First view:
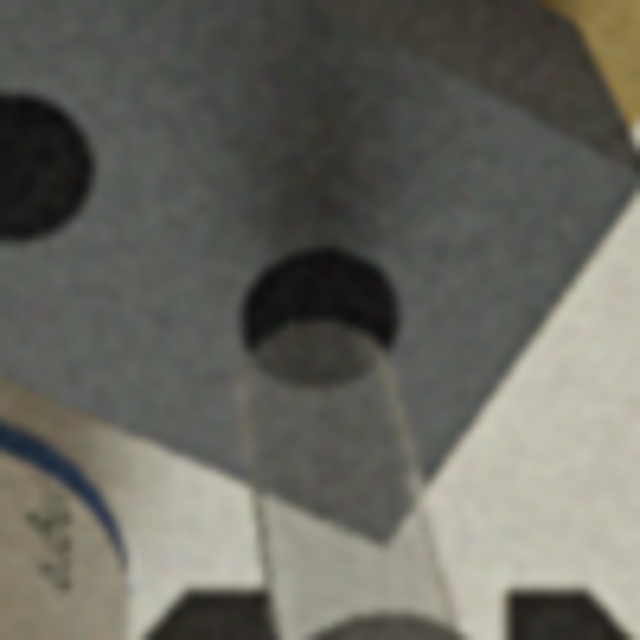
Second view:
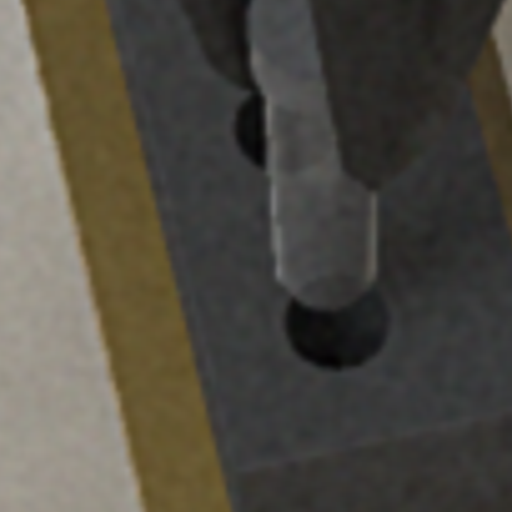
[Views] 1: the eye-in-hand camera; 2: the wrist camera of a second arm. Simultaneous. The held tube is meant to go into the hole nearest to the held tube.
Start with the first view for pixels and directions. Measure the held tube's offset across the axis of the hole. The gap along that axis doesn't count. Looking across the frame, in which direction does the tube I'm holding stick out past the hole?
To the left.
